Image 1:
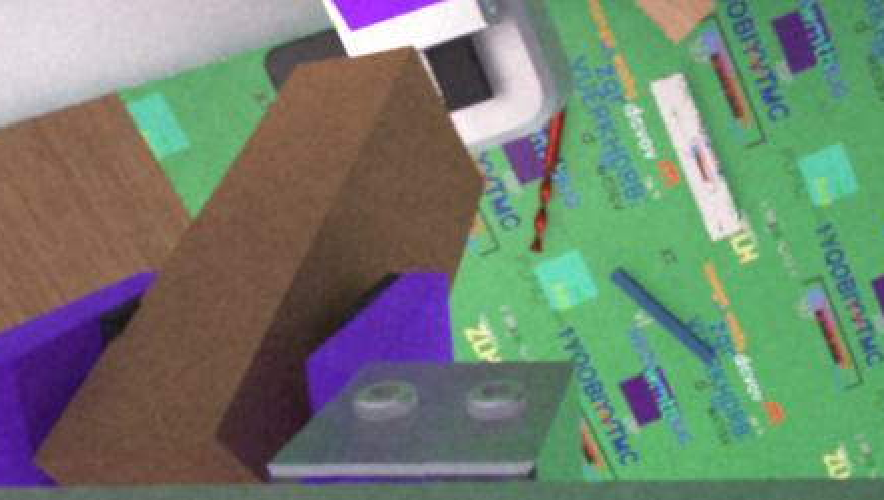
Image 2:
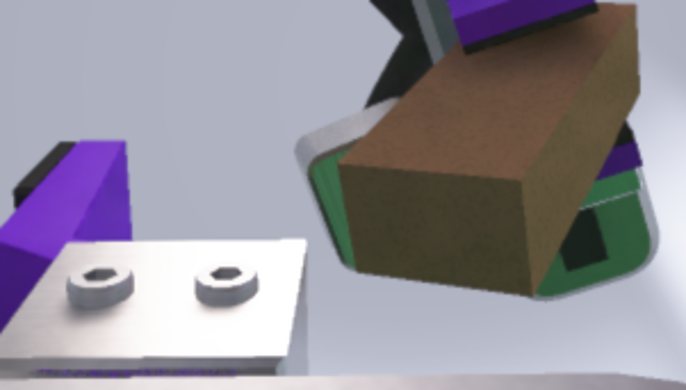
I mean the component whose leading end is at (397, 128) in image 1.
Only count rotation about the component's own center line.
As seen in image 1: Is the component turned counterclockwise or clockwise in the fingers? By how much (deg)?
12 degrees counterclockwise
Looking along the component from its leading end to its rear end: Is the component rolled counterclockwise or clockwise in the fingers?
Clockwise
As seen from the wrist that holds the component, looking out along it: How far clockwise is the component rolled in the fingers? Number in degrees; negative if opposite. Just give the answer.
-12
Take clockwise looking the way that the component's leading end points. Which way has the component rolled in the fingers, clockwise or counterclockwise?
Counterclockwise
